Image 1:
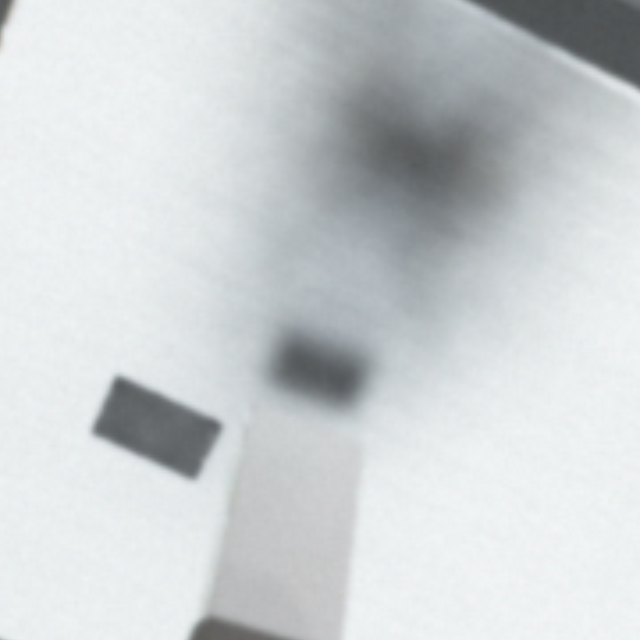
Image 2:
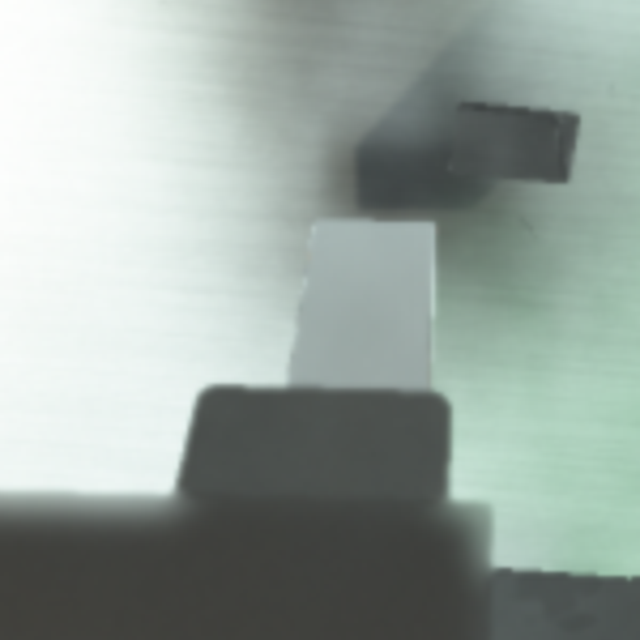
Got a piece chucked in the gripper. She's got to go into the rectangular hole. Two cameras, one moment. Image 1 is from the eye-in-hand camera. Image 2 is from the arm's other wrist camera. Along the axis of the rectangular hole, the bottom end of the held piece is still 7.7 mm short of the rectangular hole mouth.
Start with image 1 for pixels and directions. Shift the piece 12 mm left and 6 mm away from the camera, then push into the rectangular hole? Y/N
No. Swing the piece's rear end 3° left and 2° towards the camera, pivoting on its tip. Roll it 6° clockwise, as seen from its rear end. Then make that move, and guide it straight in.

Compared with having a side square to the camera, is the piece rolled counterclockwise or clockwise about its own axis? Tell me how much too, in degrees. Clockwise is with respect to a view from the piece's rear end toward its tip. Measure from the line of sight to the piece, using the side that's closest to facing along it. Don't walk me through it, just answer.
10° clockwise

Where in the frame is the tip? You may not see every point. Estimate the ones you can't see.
[297, 453]

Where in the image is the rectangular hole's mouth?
[156, 428]

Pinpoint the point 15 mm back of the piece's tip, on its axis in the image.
[281, 553]

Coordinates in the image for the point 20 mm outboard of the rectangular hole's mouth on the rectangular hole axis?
[109, 544]

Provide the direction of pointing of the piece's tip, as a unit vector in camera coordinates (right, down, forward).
[0.03, -0.57, 0.82]

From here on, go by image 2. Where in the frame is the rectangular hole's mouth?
[514, 143]

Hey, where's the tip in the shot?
[375, 255]

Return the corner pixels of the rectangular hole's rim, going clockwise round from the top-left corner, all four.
[458, 100], [581, 113], [569, 184], [448, 173]

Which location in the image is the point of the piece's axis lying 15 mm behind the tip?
[365, 345]

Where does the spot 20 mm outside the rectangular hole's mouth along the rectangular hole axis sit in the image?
[530, 259]

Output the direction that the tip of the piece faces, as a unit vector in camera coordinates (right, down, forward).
[-0.01, -0.49, 0.87]

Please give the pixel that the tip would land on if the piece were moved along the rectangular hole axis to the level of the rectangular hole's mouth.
[374, 212]

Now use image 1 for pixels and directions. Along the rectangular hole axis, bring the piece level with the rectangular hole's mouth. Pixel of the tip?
[308, 412]
